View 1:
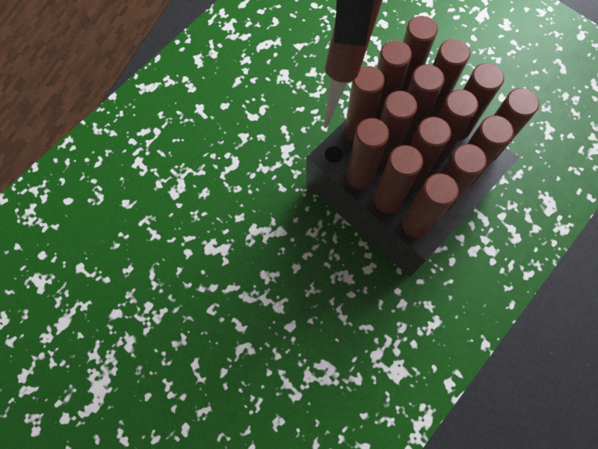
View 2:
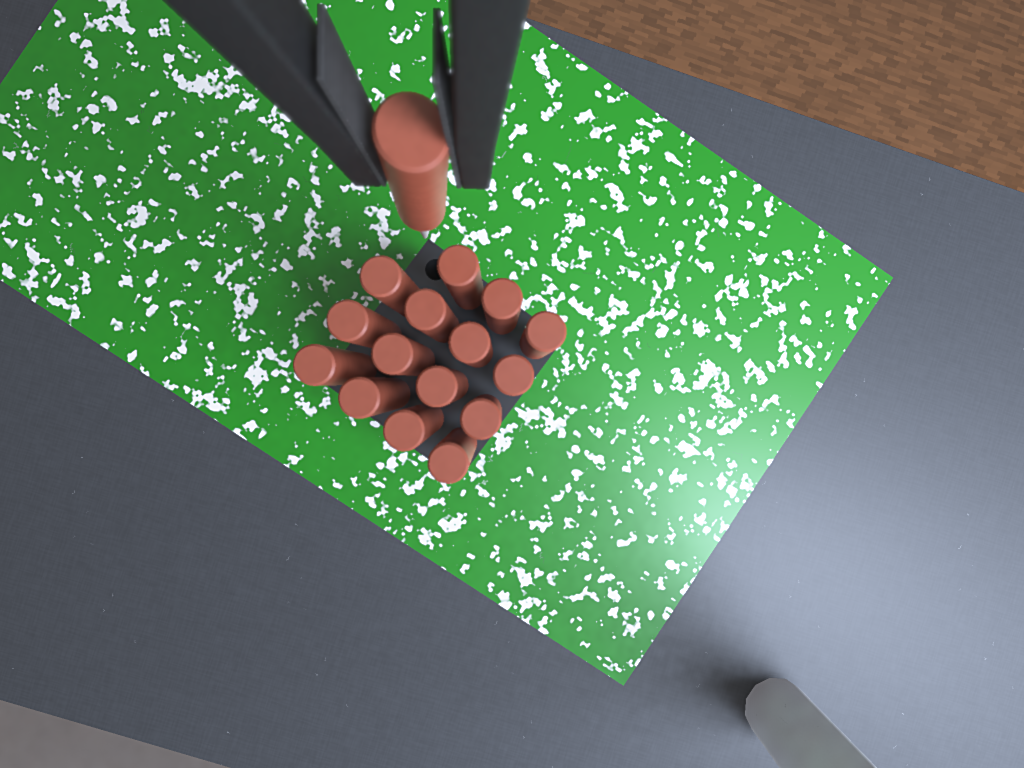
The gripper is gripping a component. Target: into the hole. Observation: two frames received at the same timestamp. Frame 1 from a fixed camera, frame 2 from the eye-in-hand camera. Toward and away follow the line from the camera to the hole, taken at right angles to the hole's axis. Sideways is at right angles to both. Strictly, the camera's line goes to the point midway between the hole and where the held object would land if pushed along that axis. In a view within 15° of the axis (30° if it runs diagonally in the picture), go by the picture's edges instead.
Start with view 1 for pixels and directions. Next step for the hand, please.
Swing the component's rear end 7° left and 9° closer to the camera, pivoting on its tip. Move the component 7.1 mm right. Then guide it straight in.
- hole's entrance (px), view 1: [333, 154]
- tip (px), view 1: [325, 126]
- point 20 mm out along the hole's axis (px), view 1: [335, 140]
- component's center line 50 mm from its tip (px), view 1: [341, 68]
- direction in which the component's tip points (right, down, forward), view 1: [-0.12, 0.43, 0.89]
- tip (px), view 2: [425, 236]
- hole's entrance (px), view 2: [435, 269]
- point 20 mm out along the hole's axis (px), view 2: [429, 259]
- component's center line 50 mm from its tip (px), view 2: [421, 206]
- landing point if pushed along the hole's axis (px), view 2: [436, 257]
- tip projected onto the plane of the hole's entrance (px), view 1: [323, 152]
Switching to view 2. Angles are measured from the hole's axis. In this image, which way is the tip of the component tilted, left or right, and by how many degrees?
Left, 4 degrees
